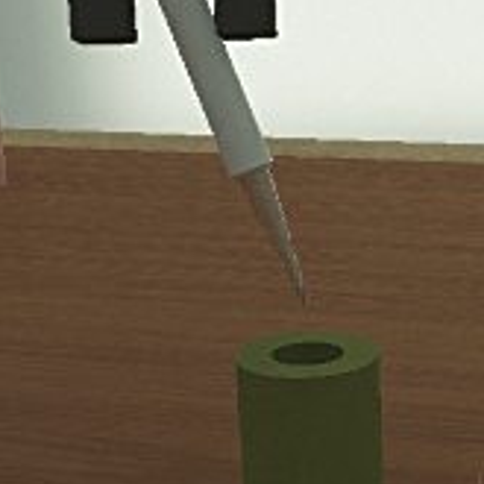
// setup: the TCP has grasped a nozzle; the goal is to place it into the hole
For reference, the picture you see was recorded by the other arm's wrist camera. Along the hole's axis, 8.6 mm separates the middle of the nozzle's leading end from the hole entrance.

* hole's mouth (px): (307, 353)

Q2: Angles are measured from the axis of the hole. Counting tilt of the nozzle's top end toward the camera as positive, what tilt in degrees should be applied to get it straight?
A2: 9°

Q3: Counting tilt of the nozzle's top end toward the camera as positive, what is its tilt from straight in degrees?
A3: -9°

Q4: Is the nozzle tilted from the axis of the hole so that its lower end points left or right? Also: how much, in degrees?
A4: right, 19°

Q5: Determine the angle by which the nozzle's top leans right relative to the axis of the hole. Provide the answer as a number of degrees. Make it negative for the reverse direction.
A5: -19
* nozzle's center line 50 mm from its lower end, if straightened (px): (294, 20)
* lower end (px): (307, 304)
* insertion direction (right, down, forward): [0.01, 0.95, 0.31]
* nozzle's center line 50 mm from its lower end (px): (198, 39)
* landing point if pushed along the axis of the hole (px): (309, 349)

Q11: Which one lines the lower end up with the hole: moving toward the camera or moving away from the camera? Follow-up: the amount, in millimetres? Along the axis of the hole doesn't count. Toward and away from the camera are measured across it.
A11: toward, 2.1 mm
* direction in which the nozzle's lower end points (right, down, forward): [0.36, 0.92, 0.18]
